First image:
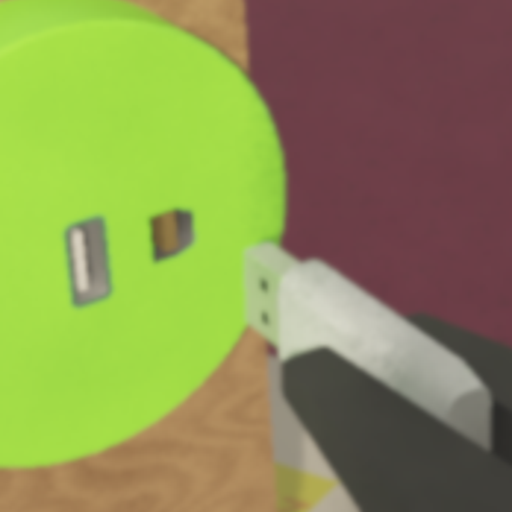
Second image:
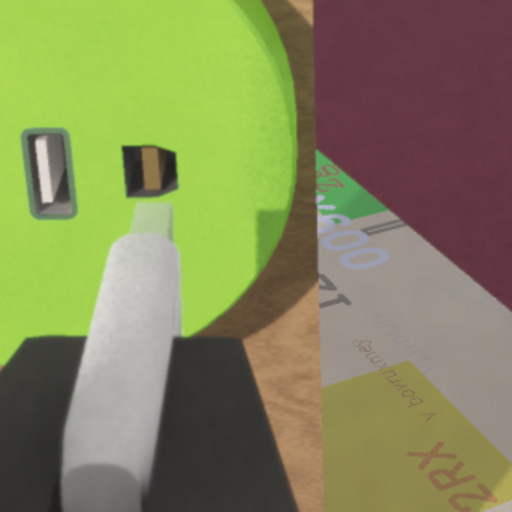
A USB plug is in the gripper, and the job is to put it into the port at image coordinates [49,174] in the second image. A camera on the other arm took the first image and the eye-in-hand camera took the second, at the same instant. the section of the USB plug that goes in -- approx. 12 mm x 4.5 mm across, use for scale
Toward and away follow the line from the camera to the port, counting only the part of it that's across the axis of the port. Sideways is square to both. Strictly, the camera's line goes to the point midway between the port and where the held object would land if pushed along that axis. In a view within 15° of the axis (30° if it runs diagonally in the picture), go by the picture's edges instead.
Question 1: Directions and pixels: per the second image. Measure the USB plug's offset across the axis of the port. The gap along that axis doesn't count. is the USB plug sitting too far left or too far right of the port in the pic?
too far right
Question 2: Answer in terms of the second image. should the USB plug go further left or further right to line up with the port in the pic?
further left
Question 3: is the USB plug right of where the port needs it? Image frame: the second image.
yes
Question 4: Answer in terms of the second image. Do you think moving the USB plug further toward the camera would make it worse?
Yes
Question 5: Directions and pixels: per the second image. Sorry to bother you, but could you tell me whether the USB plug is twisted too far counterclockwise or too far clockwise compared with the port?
Clockwise
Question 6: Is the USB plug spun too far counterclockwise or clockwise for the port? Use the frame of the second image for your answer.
Clockwise
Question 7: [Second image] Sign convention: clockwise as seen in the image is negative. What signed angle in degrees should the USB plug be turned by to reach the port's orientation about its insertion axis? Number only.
2
